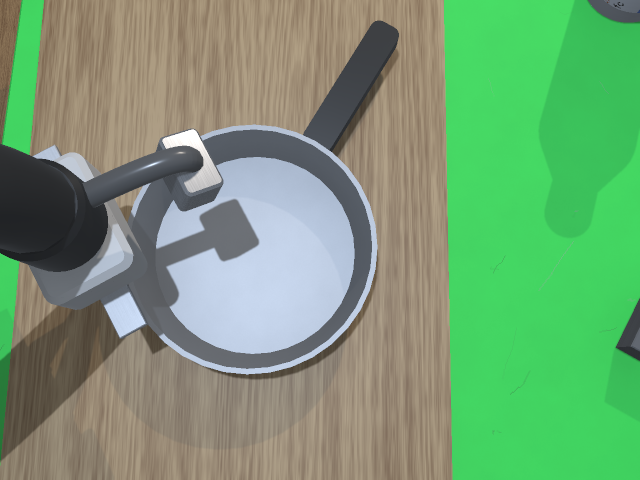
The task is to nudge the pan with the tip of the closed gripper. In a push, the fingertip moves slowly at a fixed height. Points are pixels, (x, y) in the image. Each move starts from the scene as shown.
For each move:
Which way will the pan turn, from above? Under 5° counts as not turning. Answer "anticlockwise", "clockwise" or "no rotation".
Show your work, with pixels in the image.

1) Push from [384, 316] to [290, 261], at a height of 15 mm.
Center of mass: [259, 242]
Looking along the push, its line passes 1 mm left of the center of mass.
That leaves almost no lever to turn it.
Answer: no rotation

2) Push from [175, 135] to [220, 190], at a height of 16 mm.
Center of mass: [259, 242]
Looking along the push, its line passes 2 mm left of the center of mass.
That leaves almost no lever to turn it.
Answer: no rotation

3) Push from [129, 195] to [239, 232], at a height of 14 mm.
Center of mass: [259, 242]
Looking along the push, its line passes 2 mm left of the center of mass.
That leaves almost no lever to turn it.
Answer: no rotation

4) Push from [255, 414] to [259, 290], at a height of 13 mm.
Center of mass: [259, 242]
Looking along the push, its line passes 1 mm right of the center of mass.
That leaves almost no lever to turn it.
Answer: no rotation

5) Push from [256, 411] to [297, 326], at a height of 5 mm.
Center of mass: [259, 242]
Looking along the push, its line passes 49 mm right of the center of mass.
Pushing on the right turns it counterclockwise.
Answer: anticlockwise
